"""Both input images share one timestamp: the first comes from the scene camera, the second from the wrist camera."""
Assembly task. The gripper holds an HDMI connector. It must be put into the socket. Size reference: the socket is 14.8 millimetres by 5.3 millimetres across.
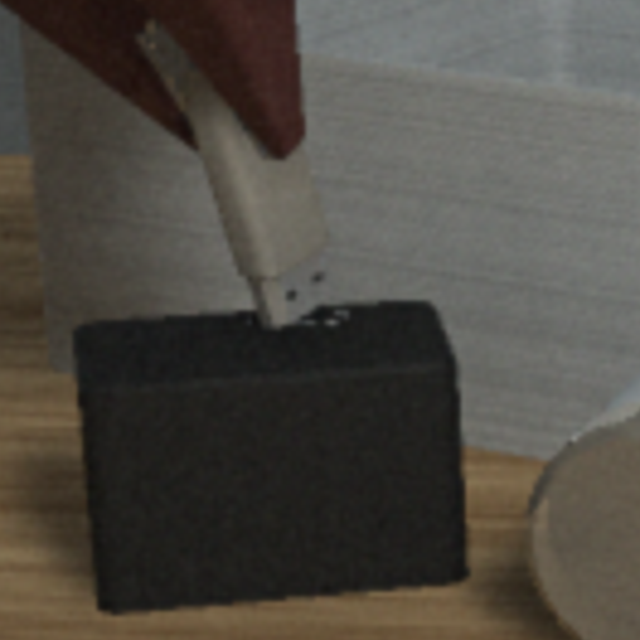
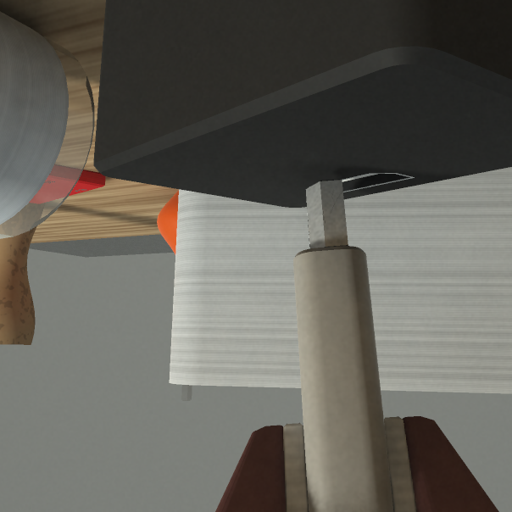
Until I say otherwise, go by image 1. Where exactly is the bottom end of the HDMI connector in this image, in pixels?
(302,309)
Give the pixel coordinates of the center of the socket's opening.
(299,319)
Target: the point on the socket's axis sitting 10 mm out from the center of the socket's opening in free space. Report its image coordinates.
(295,260)
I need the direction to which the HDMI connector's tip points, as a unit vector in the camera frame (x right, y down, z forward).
[0.16, 0.87, 0.47]
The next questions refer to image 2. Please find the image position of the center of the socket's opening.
(357,182)
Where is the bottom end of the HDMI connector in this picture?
(323,201)
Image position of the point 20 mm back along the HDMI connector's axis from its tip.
(336,354)
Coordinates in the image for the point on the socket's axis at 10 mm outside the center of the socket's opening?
(357,255)
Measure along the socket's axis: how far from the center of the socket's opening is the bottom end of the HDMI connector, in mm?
3.5 mm
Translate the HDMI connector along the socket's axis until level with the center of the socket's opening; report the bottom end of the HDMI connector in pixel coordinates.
(323,176)
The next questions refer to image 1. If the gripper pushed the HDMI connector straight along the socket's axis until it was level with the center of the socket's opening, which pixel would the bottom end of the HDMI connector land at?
(303,330)
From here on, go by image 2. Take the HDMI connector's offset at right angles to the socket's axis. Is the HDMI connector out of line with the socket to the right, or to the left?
left
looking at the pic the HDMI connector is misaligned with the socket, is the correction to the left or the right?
to the right
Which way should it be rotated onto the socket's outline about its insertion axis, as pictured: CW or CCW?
CW
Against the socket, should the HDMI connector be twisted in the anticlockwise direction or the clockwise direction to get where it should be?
clockwise
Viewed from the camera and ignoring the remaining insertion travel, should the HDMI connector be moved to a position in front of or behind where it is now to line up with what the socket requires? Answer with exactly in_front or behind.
behind
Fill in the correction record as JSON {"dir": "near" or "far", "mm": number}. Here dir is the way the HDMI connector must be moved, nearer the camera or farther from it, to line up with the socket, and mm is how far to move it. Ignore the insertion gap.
{"dir": "far", "mm": 4.1}
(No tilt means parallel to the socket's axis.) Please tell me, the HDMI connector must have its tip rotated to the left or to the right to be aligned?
To the right.
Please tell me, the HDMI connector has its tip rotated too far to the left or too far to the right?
Too far to the left.
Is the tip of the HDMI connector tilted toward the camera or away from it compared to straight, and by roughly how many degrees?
Away from the camera, 12.3°
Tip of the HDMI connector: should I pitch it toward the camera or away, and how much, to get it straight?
Toward, 12.3°
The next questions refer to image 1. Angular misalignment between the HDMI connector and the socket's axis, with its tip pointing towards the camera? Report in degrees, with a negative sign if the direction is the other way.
-5.6
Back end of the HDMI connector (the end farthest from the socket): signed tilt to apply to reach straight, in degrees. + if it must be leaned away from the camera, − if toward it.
5.6°
